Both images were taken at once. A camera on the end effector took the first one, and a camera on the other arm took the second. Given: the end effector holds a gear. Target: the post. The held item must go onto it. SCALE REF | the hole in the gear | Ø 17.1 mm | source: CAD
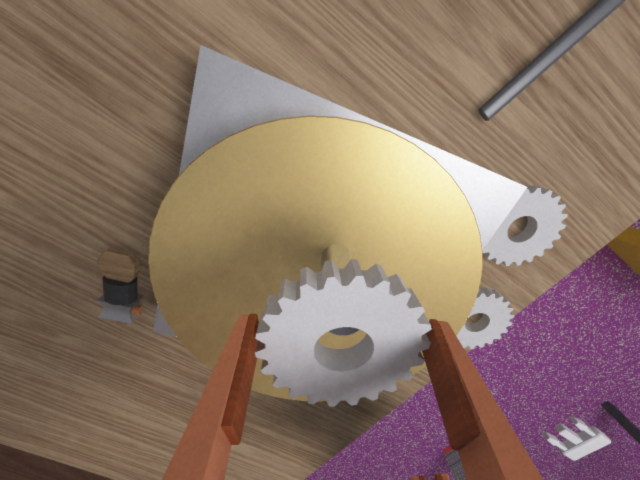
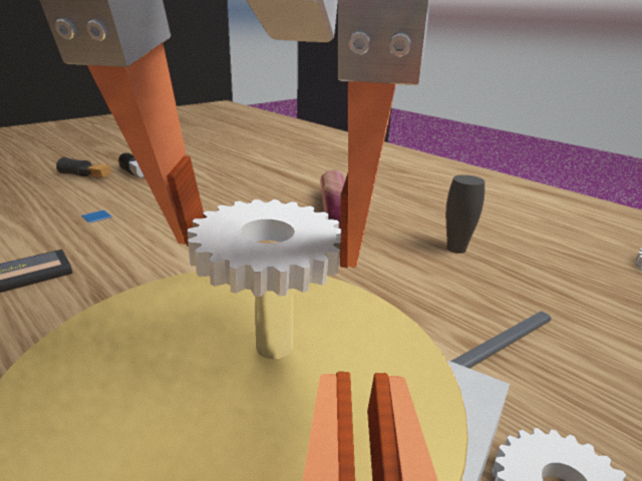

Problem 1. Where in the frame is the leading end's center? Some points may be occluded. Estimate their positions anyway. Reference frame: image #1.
[340, 328]

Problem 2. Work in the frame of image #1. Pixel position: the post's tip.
[343, 318]

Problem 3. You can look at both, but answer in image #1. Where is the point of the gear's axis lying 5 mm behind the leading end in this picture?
[342, 341]

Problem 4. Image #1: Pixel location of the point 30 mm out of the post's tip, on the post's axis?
[355, 417]

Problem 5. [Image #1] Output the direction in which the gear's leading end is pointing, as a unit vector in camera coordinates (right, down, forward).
[-0.05, -0.43, 0.90]

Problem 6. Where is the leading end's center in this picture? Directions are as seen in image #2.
[267, 252]

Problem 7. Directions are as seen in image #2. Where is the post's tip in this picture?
[272, 252]

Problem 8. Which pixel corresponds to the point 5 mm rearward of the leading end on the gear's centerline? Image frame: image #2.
[267, 239]

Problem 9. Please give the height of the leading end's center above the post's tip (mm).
1.4 mm

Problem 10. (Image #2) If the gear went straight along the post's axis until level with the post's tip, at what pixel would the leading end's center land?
[267, 256]

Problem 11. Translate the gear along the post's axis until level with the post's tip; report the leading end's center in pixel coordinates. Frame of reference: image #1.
[340, 325]

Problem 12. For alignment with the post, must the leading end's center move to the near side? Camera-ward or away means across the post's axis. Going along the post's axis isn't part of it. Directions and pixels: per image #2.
no

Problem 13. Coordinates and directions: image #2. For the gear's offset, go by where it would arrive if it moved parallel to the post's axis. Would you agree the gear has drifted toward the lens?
Yes

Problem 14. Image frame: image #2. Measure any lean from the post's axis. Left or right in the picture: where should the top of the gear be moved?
Left

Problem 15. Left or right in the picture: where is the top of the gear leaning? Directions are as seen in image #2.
Right

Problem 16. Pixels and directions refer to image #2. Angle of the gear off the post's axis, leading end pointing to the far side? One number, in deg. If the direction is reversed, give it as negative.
2

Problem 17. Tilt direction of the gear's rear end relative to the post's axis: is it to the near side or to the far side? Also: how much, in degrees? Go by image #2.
near side, 2 degrees

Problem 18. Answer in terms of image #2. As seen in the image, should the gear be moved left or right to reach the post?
Right

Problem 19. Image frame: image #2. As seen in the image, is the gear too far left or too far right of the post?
Too far left
